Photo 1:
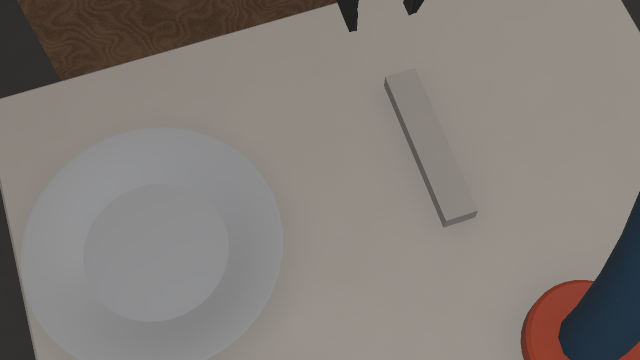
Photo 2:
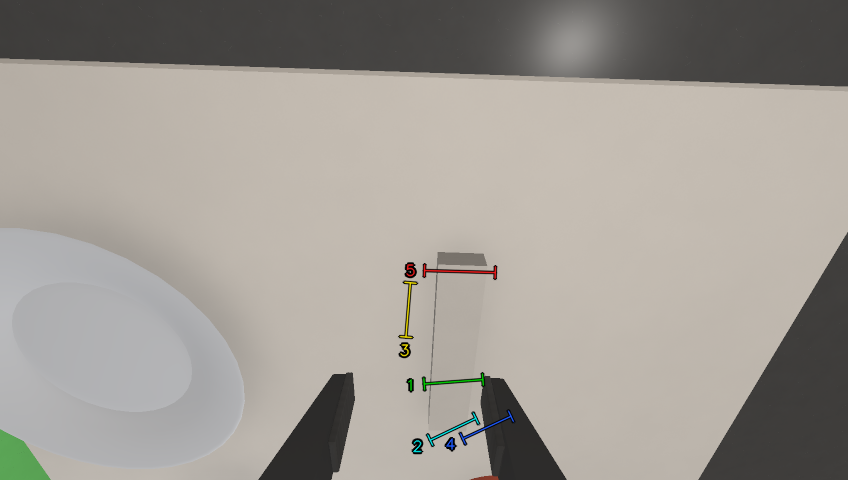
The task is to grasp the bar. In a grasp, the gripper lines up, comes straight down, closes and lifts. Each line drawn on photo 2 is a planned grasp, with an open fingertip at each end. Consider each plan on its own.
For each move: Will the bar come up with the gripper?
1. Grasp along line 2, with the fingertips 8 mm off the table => No
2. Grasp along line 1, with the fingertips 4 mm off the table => Yes
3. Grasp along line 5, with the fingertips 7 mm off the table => Yes
